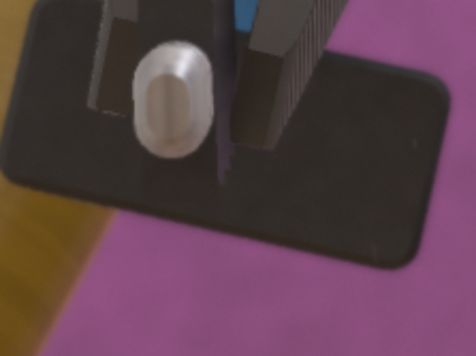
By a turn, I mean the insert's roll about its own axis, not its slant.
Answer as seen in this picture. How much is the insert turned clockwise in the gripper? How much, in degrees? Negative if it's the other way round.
-15
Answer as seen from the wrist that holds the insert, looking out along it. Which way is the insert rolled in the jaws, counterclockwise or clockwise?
Clockwise
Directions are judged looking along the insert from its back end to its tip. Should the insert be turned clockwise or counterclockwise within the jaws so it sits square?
Counterclockwise
